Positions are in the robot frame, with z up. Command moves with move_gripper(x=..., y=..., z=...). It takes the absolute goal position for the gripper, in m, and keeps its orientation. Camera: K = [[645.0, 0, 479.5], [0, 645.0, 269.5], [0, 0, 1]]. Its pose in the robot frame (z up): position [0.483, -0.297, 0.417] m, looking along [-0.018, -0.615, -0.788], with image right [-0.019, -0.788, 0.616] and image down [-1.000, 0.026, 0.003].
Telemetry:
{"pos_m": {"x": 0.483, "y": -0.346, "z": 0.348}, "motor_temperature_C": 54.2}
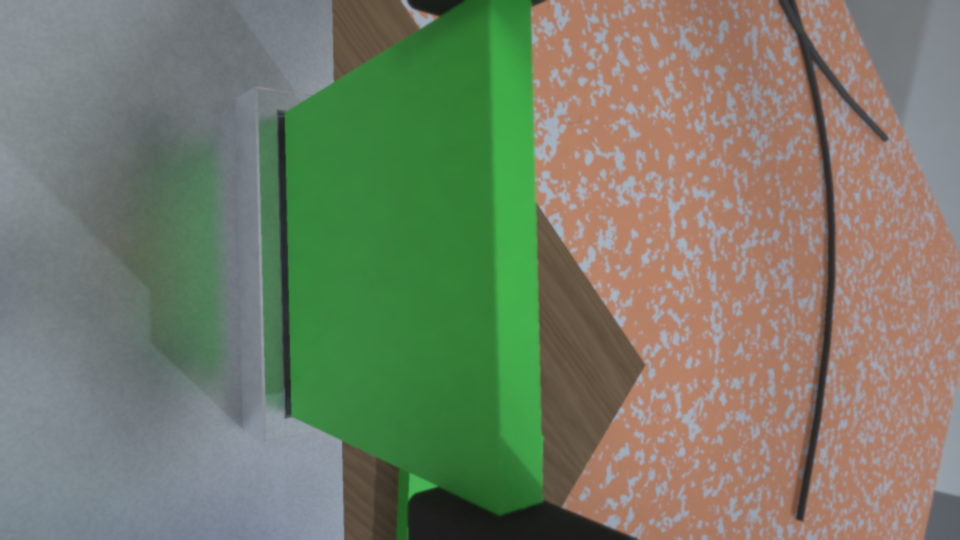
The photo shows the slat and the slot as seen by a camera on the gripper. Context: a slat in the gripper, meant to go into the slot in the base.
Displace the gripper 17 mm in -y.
move_gripper(x=0.483, y=-0.363, z=0.348)
